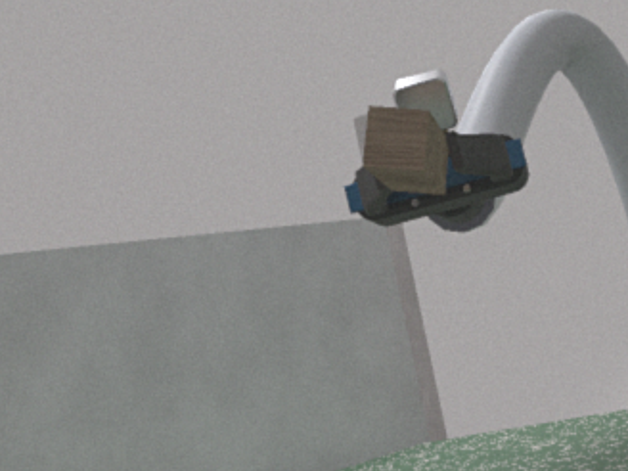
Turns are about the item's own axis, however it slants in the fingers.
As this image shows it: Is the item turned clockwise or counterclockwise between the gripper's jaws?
Clockwise
